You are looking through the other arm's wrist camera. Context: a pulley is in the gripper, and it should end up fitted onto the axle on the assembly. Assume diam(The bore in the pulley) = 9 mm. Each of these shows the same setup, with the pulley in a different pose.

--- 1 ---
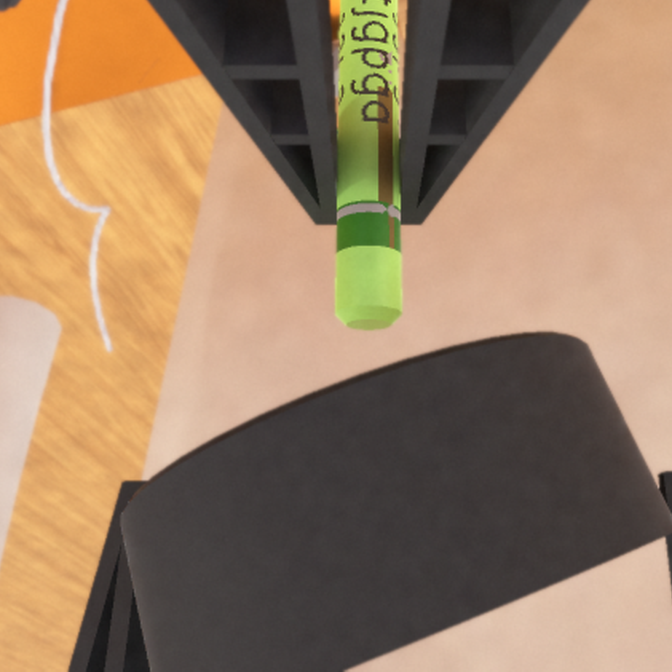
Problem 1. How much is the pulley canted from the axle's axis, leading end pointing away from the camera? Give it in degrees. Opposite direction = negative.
5
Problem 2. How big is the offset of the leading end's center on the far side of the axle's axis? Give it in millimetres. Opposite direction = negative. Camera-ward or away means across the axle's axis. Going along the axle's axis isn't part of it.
4.8
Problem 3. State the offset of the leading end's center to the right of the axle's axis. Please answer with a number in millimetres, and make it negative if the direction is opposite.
-0.6
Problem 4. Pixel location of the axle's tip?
(368, 324)

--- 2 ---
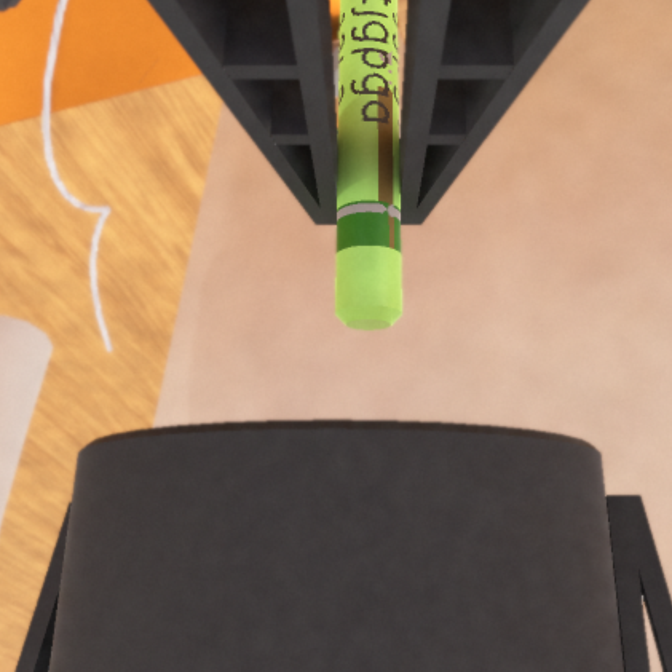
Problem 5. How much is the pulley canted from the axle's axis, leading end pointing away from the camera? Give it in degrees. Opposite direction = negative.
0
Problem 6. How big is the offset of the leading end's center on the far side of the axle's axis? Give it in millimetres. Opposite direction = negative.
1.2
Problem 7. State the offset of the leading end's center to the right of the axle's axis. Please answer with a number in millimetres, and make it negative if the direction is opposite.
-2.7
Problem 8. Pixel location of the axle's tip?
(368, 324)

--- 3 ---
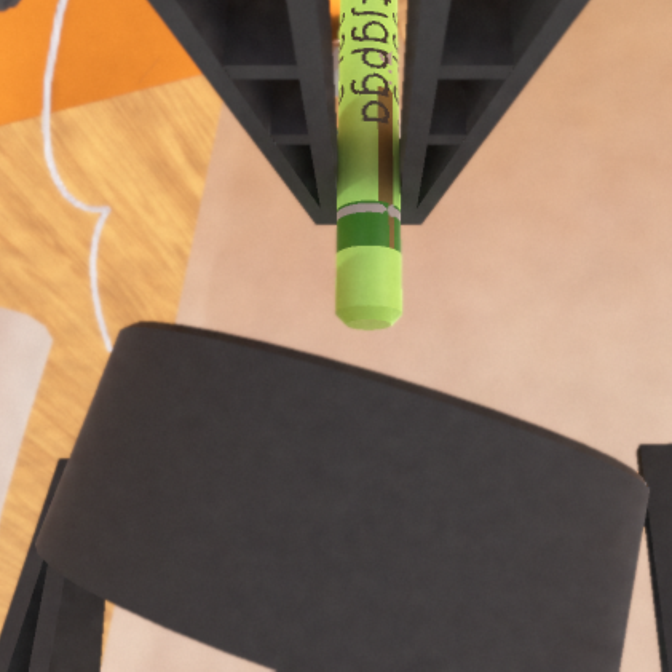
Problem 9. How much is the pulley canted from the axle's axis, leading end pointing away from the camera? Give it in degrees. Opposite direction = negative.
-3
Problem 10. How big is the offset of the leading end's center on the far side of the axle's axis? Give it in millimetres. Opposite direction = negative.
-4.6
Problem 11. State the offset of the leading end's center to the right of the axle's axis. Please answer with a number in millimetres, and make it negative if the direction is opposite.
0.9
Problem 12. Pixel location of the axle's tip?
(368, 324)

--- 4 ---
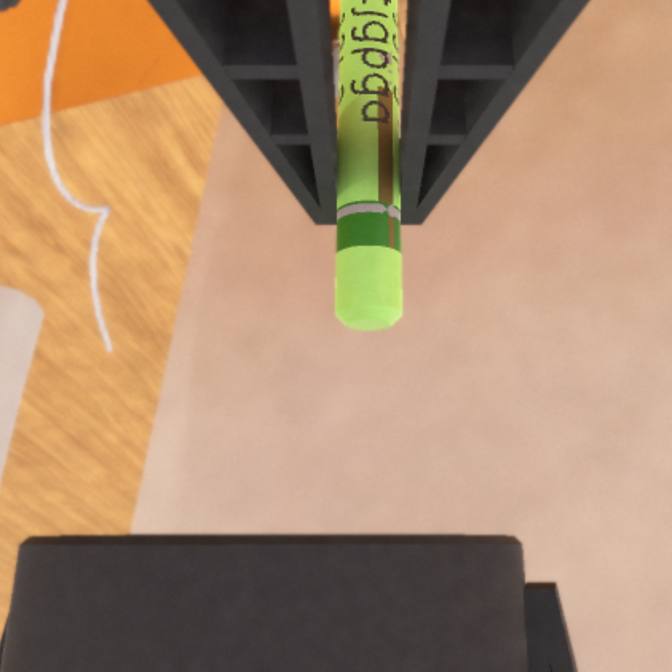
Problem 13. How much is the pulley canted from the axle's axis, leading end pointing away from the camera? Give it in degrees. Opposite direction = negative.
0
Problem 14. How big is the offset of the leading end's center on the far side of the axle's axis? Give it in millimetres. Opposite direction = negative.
9.1
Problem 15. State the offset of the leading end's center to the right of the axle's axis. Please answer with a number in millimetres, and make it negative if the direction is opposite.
-9.2
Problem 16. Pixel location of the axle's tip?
(368, 324)

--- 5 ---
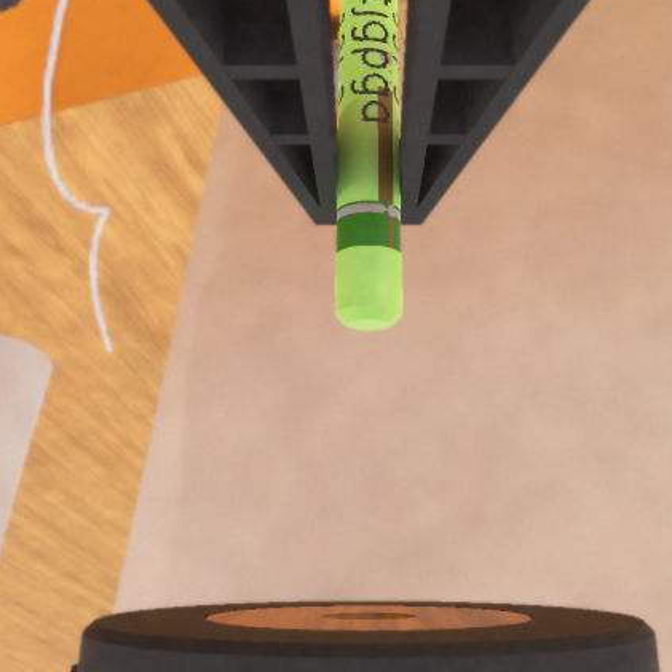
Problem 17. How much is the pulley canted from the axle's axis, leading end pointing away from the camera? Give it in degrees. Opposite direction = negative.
0
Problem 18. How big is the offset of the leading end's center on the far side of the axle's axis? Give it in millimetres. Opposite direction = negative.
0.0
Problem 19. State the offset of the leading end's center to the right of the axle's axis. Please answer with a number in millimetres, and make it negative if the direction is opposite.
0.0
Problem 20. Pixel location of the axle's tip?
(368, 324)

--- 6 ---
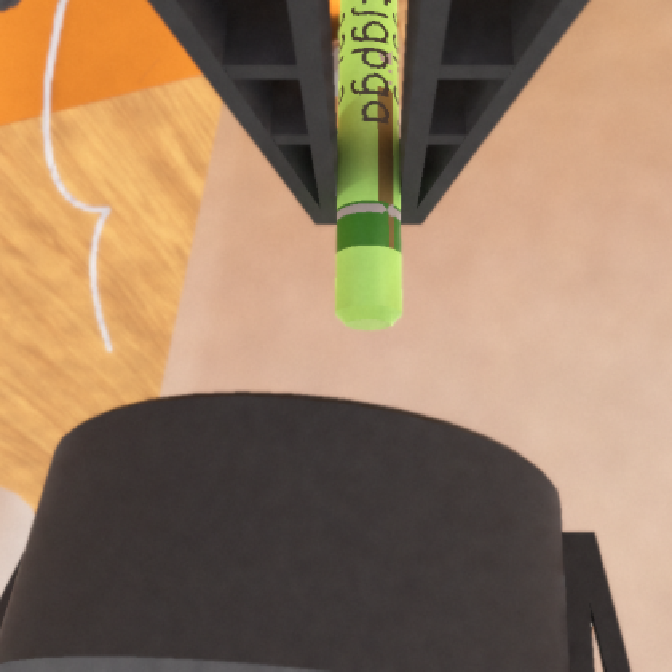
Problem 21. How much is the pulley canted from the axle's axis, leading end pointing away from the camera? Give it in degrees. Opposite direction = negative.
14
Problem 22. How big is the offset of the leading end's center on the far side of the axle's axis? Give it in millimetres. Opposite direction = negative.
4.7
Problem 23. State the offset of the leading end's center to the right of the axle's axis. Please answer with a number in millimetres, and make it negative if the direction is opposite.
-6.1
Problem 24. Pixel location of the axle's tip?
(368, 324)

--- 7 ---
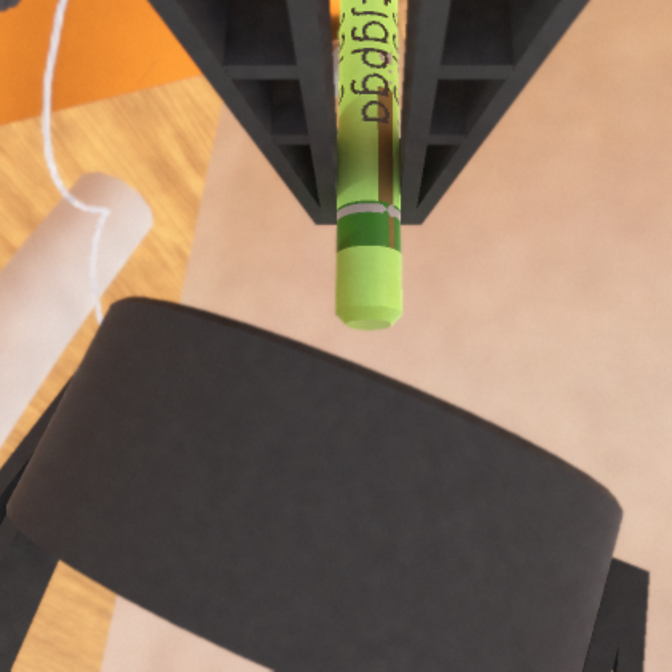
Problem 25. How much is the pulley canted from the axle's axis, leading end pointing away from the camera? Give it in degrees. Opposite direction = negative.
-2
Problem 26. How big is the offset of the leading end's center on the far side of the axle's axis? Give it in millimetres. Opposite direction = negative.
-4.8
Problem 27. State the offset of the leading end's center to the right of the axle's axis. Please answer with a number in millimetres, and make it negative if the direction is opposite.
-0.9
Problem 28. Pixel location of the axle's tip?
(368, 324)

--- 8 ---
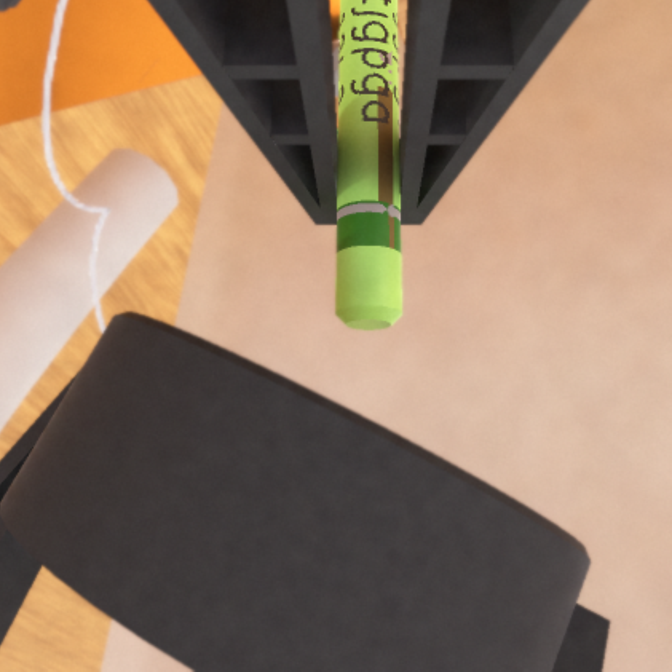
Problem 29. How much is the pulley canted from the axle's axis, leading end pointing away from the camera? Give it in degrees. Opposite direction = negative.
-3
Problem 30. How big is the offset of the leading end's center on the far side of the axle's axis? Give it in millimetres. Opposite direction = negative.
-1.1
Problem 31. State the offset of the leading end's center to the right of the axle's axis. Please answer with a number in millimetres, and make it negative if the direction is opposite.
-2.2
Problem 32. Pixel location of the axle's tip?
(368, 324)
